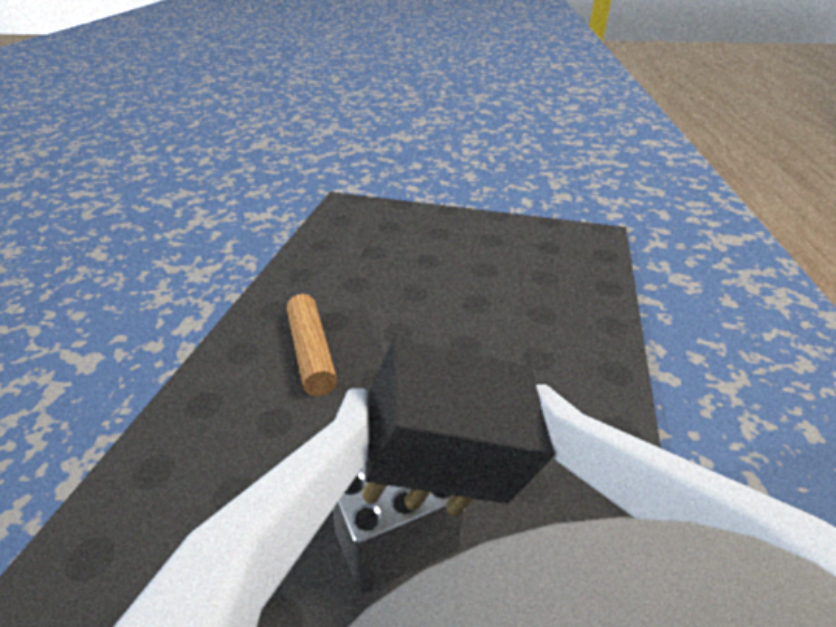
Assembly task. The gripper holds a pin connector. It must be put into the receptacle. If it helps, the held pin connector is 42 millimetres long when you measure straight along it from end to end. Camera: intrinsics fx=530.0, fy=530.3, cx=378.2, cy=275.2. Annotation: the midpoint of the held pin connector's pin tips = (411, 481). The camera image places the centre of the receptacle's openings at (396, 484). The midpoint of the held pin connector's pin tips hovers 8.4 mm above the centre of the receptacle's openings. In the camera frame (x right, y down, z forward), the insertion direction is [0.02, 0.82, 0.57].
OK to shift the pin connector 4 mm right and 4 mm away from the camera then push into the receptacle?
Not yet. That move goes the wrong way. Swing the pin connector's back end 18° left and 5° away from the camera, pivoting on its leading end. Turn it 23° counterclockwise, as seen from its back end. Shift the pin connector 4 mm left and 4 mm away from the camera. Then guide it straight in.
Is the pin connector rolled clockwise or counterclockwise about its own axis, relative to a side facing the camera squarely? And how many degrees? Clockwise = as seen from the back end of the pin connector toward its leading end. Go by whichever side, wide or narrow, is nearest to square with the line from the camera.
Counterclockwise, 33°
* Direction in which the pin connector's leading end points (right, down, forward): [-0.29, 0.73, 0.62]
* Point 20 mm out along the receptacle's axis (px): (396, 440)
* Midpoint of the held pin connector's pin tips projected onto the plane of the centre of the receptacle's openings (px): (411, 498)
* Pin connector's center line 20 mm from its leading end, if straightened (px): (413, 434)
